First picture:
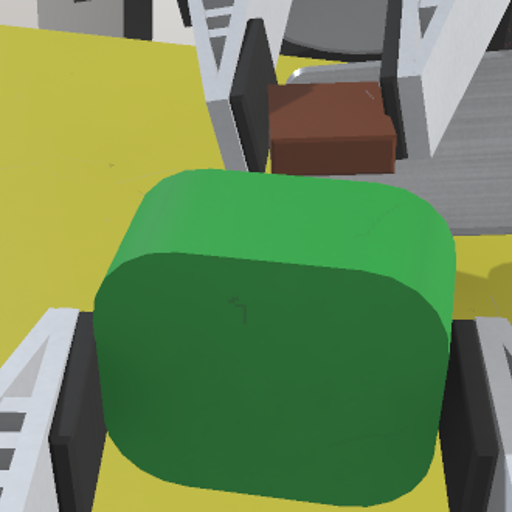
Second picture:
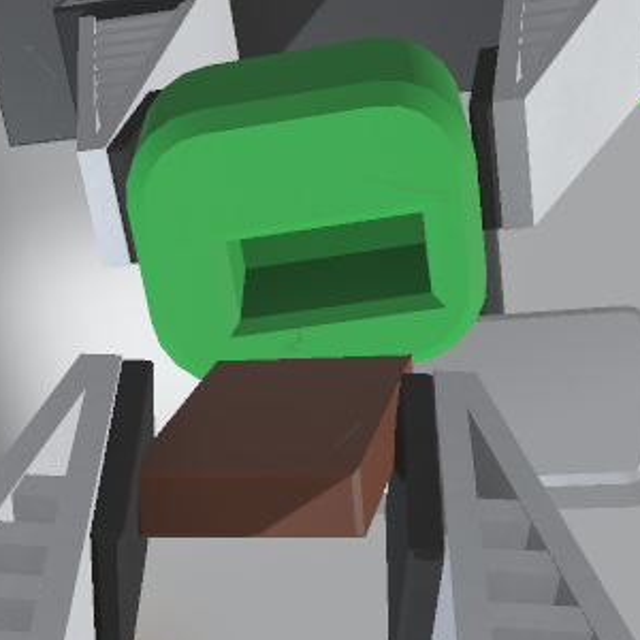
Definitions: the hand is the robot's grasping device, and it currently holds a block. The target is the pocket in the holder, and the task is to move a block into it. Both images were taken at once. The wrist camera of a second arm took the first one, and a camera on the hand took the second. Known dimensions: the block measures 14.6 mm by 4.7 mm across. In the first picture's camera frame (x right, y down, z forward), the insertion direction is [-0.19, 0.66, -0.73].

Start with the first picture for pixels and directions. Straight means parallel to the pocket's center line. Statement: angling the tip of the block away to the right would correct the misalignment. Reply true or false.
false
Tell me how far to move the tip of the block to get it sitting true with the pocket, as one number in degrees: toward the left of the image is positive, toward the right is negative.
8.6°
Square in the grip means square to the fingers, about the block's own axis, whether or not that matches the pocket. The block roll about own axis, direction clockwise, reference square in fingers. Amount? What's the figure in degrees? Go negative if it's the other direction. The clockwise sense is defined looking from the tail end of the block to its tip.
-8.7
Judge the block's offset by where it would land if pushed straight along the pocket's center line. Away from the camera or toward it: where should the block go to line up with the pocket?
Toward it
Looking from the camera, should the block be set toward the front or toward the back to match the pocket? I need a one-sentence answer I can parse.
It should be set toward the front.
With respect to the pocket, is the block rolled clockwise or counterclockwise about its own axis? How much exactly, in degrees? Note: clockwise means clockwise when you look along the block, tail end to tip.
Clockwise, 2.3°
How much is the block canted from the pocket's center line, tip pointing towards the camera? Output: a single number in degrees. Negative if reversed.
10.3
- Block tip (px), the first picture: [333, 157]
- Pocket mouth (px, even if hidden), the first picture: [309, 270]
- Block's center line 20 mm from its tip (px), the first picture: [323, 105]
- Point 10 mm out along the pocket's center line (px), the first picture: [322, 217]
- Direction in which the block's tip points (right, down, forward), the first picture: [-0.02, 0.55, -0.83]
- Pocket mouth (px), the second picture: [329, 272]
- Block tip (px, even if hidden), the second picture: [316, 386]
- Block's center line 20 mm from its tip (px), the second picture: [254, 488]
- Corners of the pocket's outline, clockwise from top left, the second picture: [225, 246], [423, 216], [432, 297], [239, 325]
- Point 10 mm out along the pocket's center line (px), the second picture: [330, 317]
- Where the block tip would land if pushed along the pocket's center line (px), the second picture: [316, 247]
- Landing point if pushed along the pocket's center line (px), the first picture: [299, 290]
